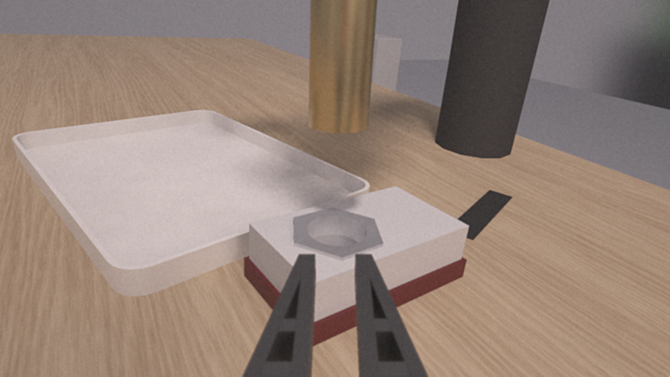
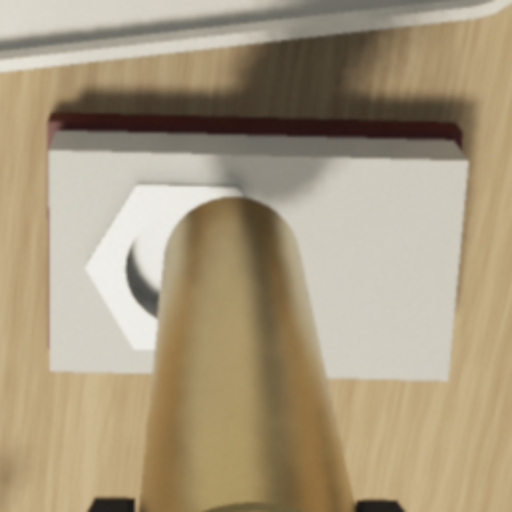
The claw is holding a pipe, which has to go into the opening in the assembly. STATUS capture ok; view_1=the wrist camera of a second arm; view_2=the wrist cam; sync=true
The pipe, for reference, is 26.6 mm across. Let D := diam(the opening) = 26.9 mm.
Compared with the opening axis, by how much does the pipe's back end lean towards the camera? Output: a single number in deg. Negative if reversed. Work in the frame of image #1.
-1
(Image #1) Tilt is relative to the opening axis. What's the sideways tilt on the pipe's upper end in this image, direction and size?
Left, 2°
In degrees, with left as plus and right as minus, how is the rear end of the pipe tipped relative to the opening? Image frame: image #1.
+2°
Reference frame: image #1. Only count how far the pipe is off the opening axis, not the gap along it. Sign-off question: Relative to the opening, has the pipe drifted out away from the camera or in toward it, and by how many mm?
Out away from the camera, 17.7 mm
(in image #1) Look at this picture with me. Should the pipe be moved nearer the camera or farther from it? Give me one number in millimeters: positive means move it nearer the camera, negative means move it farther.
+17.7 mm
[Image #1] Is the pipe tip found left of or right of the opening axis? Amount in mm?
left, 3.1 mm
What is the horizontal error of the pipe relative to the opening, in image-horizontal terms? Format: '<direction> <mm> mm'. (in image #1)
left 3.1 mm
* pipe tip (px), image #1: (338, 125)
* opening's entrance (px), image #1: (336, 229)
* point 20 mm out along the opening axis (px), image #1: (340, 189)
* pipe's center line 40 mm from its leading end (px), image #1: (342, 28)
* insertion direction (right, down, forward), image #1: [-0.07, 0.90, 0.42]
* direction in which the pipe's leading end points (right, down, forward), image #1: [-0.04, 0.91, 0.40]
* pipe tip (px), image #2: (231, 263)
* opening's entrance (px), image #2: (185, 269)
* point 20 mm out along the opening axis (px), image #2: (185, 299)
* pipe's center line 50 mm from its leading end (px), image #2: (236, 348)
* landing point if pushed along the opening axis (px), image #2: (225, 202)
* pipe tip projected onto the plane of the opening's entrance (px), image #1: (331, 211)
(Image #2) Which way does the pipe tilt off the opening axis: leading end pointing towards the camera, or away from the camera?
away
